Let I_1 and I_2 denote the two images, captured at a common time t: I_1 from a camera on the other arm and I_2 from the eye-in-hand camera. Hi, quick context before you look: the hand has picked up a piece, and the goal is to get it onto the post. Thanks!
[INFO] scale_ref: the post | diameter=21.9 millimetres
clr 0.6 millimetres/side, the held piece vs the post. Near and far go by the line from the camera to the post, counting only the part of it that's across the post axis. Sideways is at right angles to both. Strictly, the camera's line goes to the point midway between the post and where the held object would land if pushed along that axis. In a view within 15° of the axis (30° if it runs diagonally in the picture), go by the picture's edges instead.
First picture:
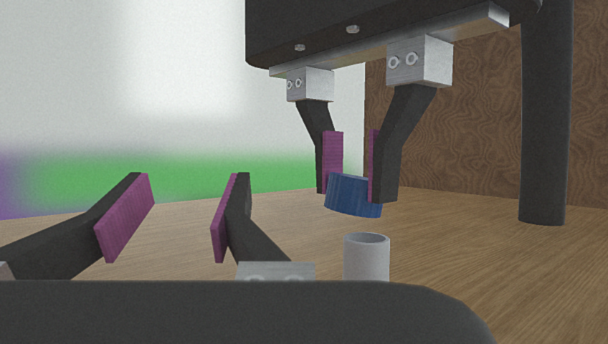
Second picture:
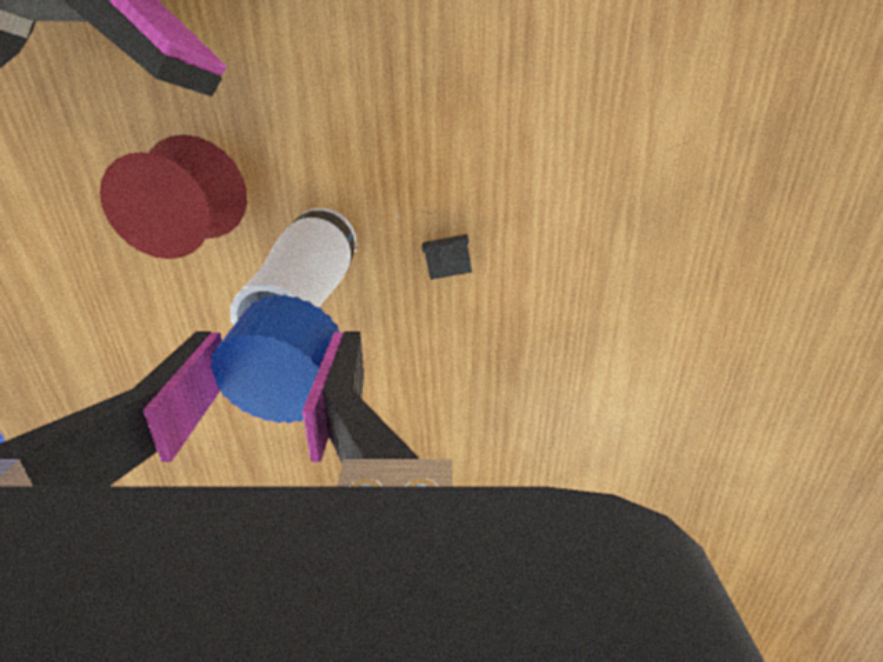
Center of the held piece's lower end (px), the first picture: (351, 210)
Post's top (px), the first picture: (366, 237)
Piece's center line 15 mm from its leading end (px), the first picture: (357, 181)
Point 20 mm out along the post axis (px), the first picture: (367, 195)
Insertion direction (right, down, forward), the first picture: [-0.01, 1.00, 0.08]
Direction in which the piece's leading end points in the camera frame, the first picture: [-0.18, 0.98, 0.06]
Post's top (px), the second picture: (268, 319)
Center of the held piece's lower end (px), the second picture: (292, 339)
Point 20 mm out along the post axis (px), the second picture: (244, 355)
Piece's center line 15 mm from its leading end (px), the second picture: (271, 376)
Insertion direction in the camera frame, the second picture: [0.00, -0.47, 0.88]
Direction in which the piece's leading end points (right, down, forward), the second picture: [0.09, -0.59, 0.80]
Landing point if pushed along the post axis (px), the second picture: (303, 320)
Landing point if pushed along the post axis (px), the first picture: (351, 233)
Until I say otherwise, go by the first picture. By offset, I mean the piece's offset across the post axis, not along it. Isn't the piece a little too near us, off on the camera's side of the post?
No
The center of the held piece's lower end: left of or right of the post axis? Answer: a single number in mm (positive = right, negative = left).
-7.2
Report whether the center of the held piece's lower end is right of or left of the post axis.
Left
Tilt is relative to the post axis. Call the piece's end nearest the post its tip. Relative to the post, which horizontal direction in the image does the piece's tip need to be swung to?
Right
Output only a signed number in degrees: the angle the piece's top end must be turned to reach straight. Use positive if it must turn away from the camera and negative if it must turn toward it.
-3
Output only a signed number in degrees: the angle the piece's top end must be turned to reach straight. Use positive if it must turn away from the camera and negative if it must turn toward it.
-3
